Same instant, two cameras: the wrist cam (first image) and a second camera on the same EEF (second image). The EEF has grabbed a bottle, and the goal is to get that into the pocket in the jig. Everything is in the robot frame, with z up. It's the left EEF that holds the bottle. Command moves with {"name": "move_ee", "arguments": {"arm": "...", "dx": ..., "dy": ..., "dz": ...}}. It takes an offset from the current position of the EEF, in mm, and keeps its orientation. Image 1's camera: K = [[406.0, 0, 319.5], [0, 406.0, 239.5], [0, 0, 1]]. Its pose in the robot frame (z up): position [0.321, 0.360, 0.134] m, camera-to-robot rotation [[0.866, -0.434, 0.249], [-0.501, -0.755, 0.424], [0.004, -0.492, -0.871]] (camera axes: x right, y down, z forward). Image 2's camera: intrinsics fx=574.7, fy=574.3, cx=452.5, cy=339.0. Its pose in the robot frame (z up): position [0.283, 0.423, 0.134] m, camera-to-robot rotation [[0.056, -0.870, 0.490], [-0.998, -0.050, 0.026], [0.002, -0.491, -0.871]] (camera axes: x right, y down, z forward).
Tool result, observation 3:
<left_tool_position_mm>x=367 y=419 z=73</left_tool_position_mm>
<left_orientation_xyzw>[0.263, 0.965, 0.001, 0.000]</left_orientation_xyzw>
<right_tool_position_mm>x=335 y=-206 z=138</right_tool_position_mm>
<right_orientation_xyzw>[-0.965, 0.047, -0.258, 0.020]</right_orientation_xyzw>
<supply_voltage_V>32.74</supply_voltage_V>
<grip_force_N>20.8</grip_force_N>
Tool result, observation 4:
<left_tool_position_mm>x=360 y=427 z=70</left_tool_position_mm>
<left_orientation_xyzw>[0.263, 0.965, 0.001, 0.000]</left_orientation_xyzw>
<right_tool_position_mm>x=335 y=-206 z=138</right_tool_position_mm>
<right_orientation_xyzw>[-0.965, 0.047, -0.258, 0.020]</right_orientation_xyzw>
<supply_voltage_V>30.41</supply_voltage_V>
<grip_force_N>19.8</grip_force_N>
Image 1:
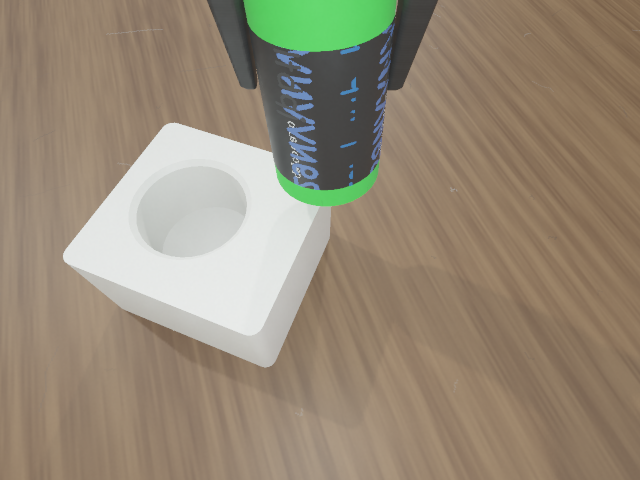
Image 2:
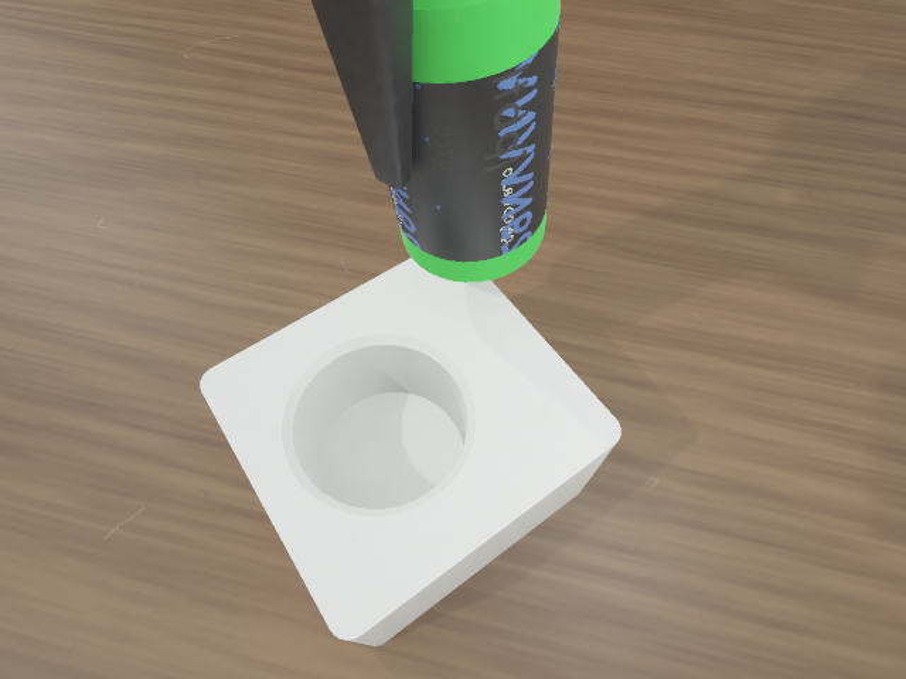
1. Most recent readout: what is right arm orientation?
[-0.965, 0.047, -0.258, 0.020]
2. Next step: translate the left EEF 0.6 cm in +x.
{"name": "move_ee", "arguments": {"arm": "left", "dx": 6, "dy": 0, "dz": 0}}
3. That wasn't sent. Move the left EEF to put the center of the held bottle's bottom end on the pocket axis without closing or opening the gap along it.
{"name": "move_ee", "arguments": {"arm": "left", "dx": -38, "dy": 16, "dz": 0}}
